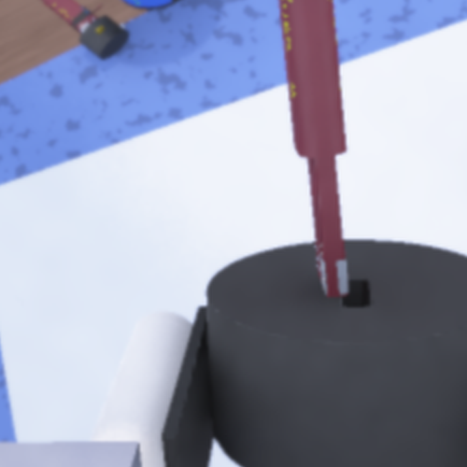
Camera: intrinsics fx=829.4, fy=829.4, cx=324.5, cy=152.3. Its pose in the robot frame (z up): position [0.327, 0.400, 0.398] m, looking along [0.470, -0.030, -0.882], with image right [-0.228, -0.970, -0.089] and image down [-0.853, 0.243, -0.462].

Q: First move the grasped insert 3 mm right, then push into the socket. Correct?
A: No. Tilt the grasped insert's back end 5° right, pivoting on its tip. Twist it 8° clockwise, as seen from its back end. Then make that move, and guide it straight in.
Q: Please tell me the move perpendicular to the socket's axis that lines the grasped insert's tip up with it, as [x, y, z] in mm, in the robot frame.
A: [-0.9, -3.3, -0.1]
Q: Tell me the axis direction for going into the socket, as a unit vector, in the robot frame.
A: [-0.75, 0.22, -0.62]
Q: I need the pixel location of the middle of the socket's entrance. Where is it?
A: (355, 292)
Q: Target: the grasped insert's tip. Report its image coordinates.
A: (333, 284)
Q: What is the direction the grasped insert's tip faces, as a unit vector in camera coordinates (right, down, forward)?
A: [0.09, 0.98, 0.19]
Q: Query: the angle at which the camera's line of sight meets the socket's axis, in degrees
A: 70
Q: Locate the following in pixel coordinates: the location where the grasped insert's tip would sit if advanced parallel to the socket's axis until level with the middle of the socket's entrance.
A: (333, 291)
